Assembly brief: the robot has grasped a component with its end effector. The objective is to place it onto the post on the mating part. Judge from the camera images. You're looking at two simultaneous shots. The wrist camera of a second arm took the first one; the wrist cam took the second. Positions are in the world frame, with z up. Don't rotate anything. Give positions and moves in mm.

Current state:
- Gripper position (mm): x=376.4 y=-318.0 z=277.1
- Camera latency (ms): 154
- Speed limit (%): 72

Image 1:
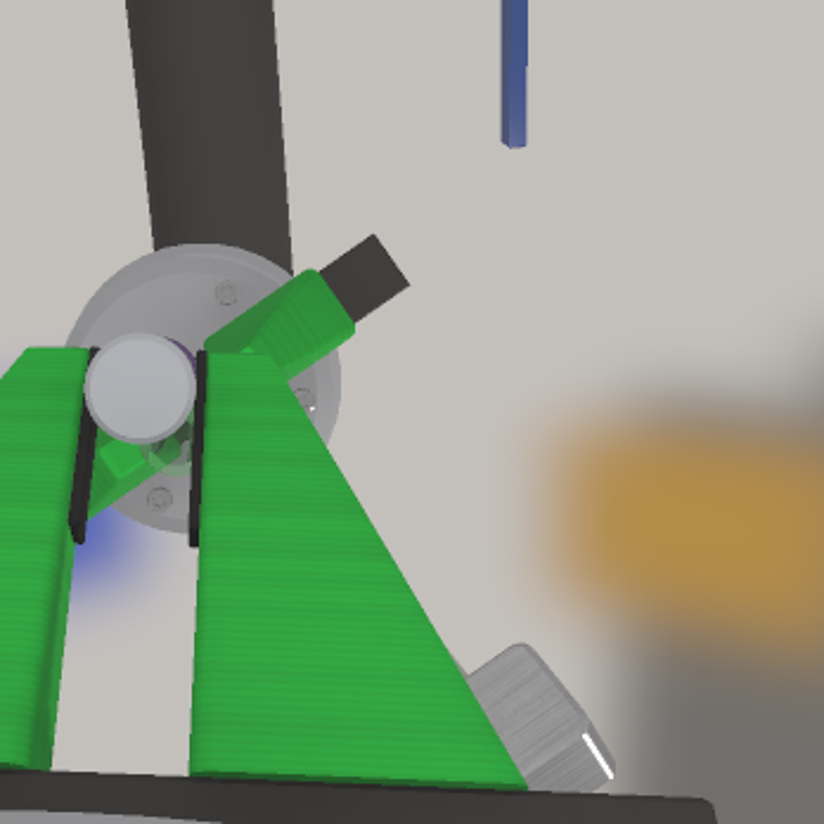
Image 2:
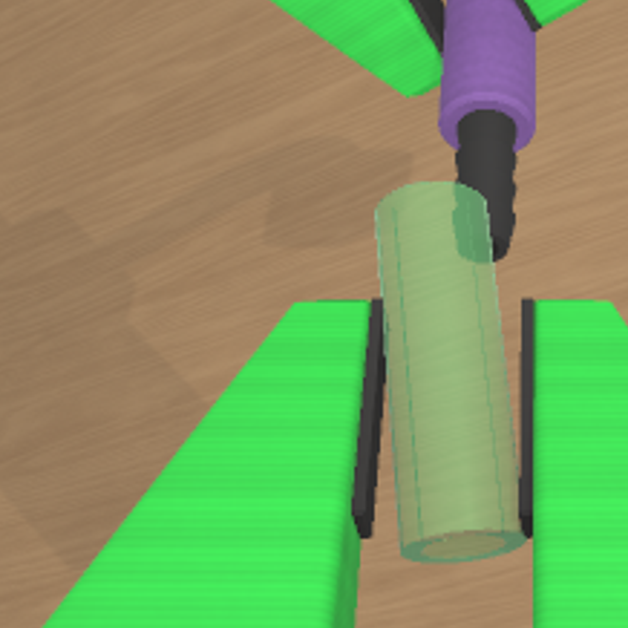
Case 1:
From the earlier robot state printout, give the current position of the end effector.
x=376.4 y=-318.0 z=277.1
